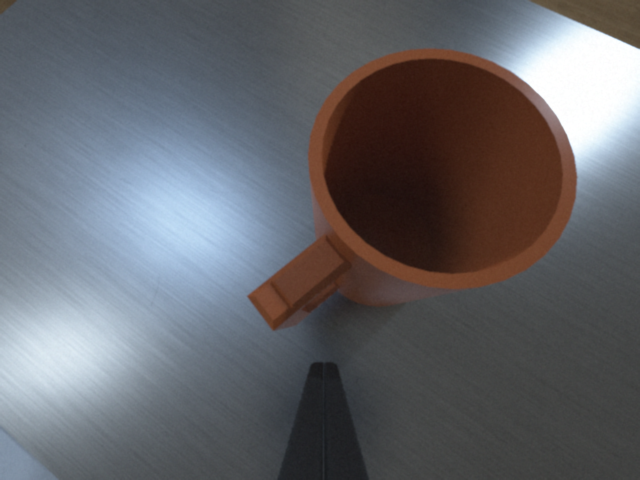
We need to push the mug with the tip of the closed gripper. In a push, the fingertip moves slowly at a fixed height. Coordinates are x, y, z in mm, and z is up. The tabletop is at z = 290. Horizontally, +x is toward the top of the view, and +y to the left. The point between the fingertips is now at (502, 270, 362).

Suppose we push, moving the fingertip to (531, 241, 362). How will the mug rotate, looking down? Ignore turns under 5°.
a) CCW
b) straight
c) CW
a

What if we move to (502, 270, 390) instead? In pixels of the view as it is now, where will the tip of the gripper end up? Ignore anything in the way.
(323, 391)

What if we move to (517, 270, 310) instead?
(324, 319)

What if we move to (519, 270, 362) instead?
(323, 314)

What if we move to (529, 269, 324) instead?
(325, 291)

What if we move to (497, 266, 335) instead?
(336, 372)

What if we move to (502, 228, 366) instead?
(470, 372)

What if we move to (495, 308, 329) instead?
(231, 375)

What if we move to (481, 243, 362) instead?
(419, 452)
